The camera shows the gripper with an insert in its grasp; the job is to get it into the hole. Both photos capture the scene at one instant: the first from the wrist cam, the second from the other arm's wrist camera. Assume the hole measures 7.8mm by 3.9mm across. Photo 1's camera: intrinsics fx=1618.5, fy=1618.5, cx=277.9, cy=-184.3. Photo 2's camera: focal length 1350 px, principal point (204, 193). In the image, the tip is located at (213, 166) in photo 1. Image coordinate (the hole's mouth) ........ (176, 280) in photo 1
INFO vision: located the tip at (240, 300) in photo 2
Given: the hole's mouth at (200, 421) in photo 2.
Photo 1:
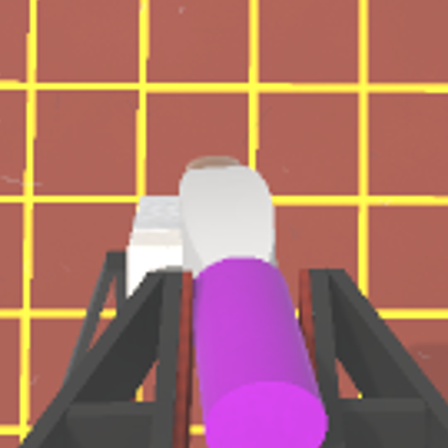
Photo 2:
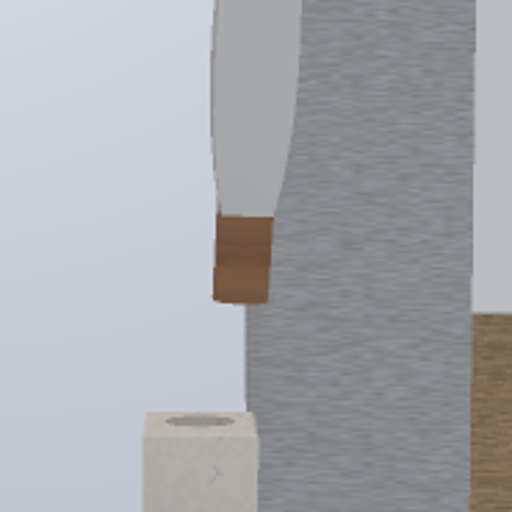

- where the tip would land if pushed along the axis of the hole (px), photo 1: (212, 155)
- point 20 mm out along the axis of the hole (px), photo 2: (200, 240)
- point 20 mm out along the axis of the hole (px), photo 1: (173, 317)
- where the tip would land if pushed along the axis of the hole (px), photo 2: (239, 382)
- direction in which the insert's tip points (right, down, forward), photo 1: [-0.09, -0.03, 1.00]
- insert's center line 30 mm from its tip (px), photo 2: (254, 52)
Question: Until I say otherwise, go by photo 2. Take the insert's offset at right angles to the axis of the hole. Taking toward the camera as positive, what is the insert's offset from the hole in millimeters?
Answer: -16.0 mm
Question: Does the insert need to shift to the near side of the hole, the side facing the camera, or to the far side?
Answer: near
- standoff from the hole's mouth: 10.1 mm
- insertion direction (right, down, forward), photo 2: [0.00, 0.99, 0.13]
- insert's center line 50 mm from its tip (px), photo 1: (240, 299)
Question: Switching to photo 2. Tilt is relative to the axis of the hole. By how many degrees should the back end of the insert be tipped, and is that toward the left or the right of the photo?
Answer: 2.7°, toward the left.
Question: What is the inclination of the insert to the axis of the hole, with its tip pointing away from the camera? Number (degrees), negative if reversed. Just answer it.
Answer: 5.6
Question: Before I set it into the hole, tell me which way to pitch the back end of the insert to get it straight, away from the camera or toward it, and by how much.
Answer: Away from the camera by 5.6°
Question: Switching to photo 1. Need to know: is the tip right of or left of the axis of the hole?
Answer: right
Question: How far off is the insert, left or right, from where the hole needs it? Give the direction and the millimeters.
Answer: 4.7 mm right
